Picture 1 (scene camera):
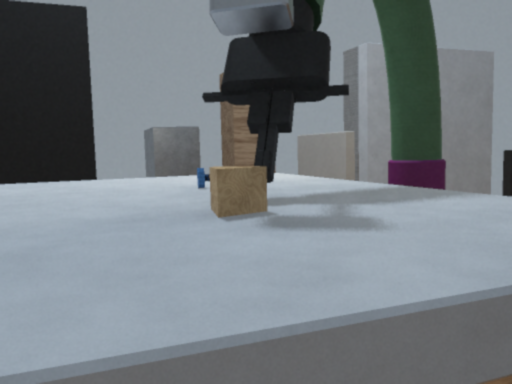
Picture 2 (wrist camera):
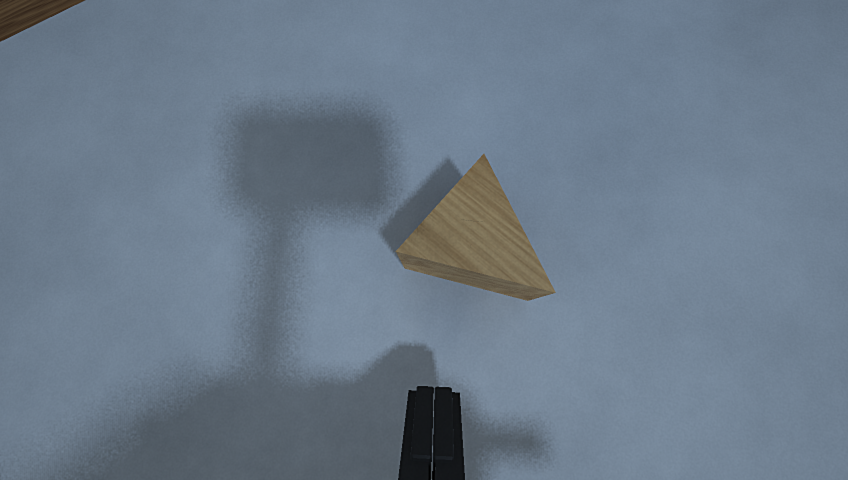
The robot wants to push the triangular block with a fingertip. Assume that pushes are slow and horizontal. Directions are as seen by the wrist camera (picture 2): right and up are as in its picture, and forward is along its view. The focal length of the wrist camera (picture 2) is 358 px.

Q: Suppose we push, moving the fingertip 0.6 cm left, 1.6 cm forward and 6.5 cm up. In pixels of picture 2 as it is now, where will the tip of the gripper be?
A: (414, 193)

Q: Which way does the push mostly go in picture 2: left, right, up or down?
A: up

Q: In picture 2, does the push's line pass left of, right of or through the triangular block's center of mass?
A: Left of it

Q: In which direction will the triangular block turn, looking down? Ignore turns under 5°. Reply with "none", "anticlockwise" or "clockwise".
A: clockwise

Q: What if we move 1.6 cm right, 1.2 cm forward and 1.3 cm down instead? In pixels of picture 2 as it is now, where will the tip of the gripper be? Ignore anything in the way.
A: (480, 426)

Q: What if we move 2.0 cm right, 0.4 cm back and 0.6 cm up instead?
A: (504, 392)

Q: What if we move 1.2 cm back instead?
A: (435, 426)
